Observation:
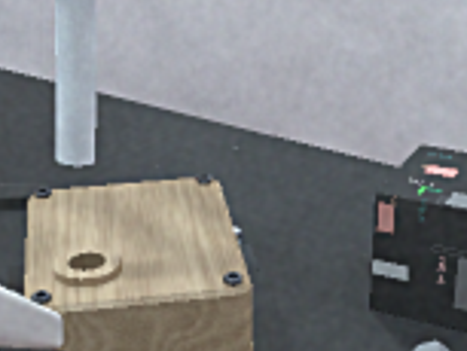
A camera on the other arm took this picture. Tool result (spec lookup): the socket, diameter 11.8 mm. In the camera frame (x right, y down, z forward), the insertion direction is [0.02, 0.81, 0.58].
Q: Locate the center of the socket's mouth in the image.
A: [87, 261]
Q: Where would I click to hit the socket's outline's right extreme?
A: [106, 259]
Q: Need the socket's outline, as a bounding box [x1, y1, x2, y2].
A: [67, 252, 106, 270]
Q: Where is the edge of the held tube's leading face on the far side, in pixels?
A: [75, 153]
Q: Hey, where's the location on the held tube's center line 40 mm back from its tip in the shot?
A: [75, 16]
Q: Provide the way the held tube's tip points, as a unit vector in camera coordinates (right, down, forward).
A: [-0.08, 0.87, 0.49]
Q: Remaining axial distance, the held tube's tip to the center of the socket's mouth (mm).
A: 33.5 mm
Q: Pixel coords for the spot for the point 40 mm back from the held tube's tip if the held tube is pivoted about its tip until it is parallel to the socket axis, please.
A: [58, 19]
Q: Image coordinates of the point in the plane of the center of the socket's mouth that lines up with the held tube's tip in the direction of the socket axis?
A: [89, 261]
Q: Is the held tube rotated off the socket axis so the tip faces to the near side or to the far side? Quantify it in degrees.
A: near side, 4.9°
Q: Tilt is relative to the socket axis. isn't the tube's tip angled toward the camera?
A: yes
